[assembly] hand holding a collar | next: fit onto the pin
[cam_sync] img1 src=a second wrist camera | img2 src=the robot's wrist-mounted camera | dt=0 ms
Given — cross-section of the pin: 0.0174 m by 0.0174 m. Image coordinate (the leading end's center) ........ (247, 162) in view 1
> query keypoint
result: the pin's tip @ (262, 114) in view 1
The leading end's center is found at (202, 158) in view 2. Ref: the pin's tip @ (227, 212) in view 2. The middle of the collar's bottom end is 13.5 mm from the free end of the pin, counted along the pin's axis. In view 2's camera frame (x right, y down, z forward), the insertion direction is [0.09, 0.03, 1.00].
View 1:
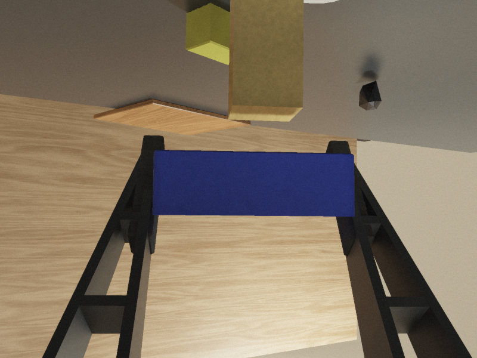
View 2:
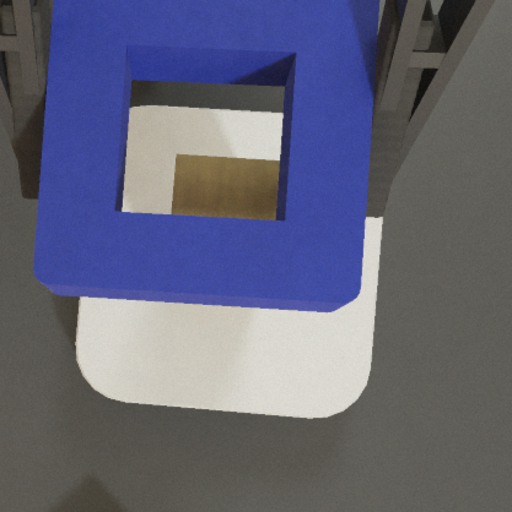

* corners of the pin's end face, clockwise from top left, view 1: (232, 105), (302, 107), (289, 121), (228, 119)
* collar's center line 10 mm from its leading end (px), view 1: (246, 202)
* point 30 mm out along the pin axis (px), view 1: (261, 228)
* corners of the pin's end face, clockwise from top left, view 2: (176, 153), (287, 160), (278, 271), (166, 263)
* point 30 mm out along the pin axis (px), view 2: (237, 164)
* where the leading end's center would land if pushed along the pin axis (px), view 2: (200, 180)
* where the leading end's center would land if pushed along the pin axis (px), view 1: (248, 109)
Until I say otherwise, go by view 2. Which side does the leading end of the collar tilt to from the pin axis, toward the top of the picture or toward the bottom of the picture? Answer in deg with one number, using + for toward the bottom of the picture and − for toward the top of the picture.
0.2
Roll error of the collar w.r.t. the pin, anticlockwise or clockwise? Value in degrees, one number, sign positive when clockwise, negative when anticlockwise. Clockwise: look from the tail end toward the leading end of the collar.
-0.8
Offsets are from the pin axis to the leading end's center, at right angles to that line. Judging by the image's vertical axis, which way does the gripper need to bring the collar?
Down
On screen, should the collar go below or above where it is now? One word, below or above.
below
